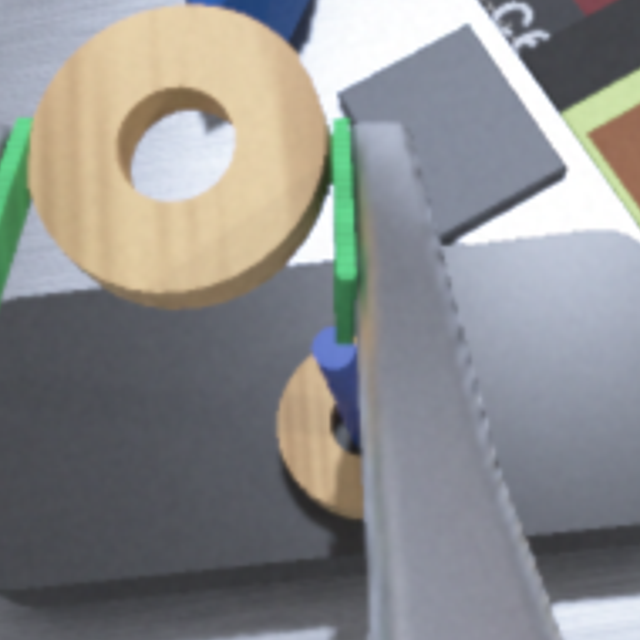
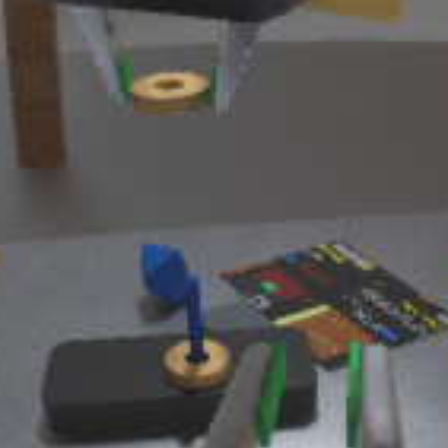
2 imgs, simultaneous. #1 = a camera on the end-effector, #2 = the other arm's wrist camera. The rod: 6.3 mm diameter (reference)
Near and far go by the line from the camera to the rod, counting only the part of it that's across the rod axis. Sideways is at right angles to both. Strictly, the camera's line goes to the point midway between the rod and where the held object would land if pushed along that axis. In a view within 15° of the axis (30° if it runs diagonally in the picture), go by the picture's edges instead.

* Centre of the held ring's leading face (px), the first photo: [188, 165]
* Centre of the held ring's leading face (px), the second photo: [169, 101]
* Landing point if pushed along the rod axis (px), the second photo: [179, 285]
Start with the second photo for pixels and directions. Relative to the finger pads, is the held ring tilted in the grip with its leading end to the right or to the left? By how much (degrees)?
Unclear from this view: somewhere between 7 degrees left and 36 degrees right. A closer look or another angle would help.
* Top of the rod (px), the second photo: [191, 278]
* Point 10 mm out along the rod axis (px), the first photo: [324, 325]
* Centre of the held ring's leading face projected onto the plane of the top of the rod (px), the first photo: [302, 388]
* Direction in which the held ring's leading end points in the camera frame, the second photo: [-0.07, 0.83, 0.56]
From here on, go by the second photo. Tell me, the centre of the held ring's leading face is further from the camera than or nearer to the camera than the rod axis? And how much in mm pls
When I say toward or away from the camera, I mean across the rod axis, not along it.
5.4 mm nearer
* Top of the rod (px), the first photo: [333, 347]
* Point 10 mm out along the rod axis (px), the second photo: [190, 258]
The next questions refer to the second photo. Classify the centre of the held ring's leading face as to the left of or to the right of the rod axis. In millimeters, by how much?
5.1 mm left
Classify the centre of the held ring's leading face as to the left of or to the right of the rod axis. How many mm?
5.1 mm left
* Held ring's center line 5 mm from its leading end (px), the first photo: [178, 148]
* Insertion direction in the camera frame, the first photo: [0.14, 0.49, 0.86]
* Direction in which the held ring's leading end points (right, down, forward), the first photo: [0.14, 0.42, 0.90]
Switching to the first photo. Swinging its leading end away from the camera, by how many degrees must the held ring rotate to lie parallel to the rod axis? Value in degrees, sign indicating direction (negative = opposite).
-4
